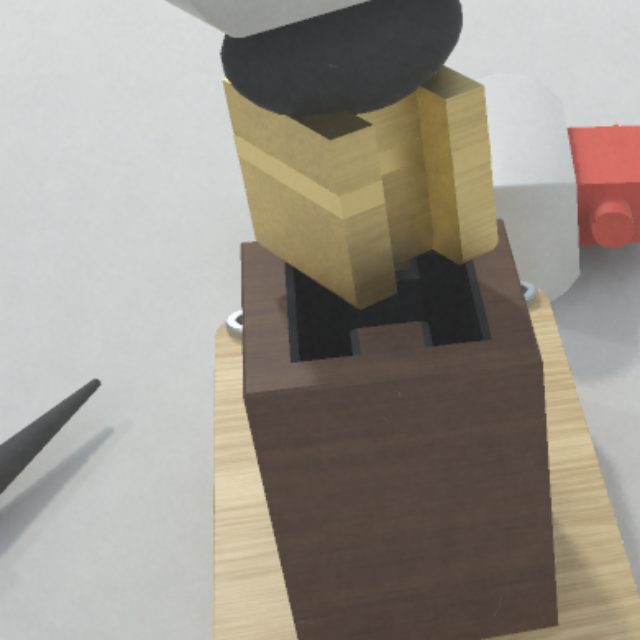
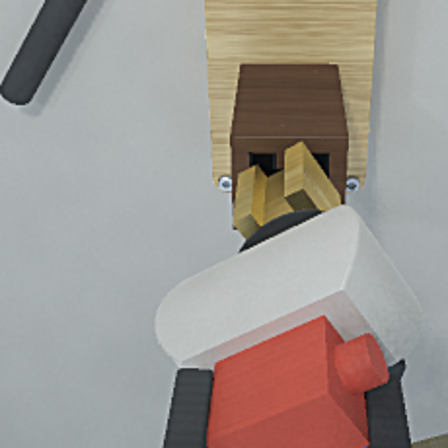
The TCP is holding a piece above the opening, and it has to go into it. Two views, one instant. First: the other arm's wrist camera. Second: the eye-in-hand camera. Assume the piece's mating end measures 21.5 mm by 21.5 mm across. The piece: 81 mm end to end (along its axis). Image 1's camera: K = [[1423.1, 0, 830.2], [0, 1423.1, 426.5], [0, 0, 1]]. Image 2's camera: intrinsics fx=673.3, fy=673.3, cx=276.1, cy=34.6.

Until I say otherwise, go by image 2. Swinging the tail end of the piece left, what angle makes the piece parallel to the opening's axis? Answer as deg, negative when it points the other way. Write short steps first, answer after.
Tip at [289, 182]
50 mm back along its center line: [288, 314]
If it were straight, that would be at [290, 317]
The difference has a component of 1.6 px left
At about 4.43 px/mm, that's 1.6 / 4.43 = 0.4 mm
Its tail end leans asin(0.4 / 50) = 0° that way
Answer: 0
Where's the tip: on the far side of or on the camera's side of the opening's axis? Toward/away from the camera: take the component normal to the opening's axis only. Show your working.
Image 2: tip at [289, 182], opening at [288, 185]
Image 1: tip at [379, 248], opening at [385, 297]
Let g be the gap along the axis, d the offset away from image 2's camera, and s the offset to the right in image 2
s ≈ 0.2 mm
In image 2 it looks -1.0 mm out along the axis: 0.6 g + 0.8 d = -1.0
In image 1 it looks 6.4 mm out along the axis: 0.84 g - 0.55 d + 0.01 s = 6.4
Solving: g = 4.6 mm, d = -4.7 mm
Answer: camera's side
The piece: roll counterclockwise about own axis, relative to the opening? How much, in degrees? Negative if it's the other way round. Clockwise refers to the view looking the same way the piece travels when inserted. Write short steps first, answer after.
Across its tip, its midline runs from [260, 197] to [319, 167]
Matched to the opening, that would run from [254, 182] to [324, 182]
So it's rolled about 32° counterclockwise
Answer: 32
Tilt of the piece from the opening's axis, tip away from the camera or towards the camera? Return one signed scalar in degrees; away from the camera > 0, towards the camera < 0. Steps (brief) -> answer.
If it were straight, the piece would be seen about 37° from end-on
It's seen about 36° from end-on
Its tail end leans 37 - 36 = 1° towards the camera, so its tip points away from the camera
Answer: 1
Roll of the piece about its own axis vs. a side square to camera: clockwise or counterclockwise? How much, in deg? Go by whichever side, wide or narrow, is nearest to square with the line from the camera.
counterclockwise, 32°
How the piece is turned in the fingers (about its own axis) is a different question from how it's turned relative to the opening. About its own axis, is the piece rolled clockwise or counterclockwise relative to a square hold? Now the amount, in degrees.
counterclockwise, 32°
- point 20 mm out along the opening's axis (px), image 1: [365, 159]
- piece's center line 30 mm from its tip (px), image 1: [346, 25]
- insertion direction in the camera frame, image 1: [-0.08, 0.78, 0.62]
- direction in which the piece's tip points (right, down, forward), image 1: [-0.07, 0.79, 0.61]
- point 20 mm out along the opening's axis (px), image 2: [289, 230]
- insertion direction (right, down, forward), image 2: [0.02, -0.41, 0.91]
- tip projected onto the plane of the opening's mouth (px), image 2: [289, 173]
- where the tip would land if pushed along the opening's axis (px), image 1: [383, 278]
